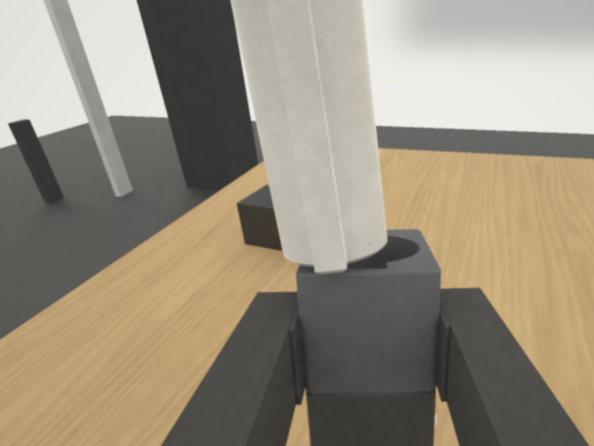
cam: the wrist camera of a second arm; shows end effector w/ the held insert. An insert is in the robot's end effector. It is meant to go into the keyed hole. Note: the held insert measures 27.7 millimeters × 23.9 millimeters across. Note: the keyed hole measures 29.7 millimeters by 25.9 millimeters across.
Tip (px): [336, 248]
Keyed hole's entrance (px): [367, 247]
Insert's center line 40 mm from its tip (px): [305, 52]
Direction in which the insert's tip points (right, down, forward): [0.11, 0.91, 0.40]
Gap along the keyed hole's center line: 2.2 mm
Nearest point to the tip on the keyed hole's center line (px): [367, 239]
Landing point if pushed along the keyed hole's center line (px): [336, 257]
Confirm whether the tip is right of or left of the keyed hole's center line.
Left
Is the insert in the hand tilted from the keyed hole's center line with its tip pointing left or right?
Right
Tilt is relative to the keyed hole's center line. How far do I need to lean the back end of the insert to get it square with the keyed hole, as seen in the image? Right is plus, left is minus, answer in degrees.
6°
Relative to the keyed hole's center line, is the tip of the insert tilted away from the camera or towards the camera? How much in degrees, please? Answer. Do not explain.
Away, 3°
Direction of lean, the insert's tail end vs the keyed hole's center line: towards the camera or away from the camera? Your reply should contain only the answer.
Towards
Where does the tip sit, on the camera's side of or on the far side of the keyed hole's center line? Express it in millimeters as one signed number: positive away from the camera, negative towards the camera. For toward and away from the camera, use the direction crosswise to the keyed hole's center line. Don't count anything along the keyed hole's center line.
-7.7
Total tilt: 6°
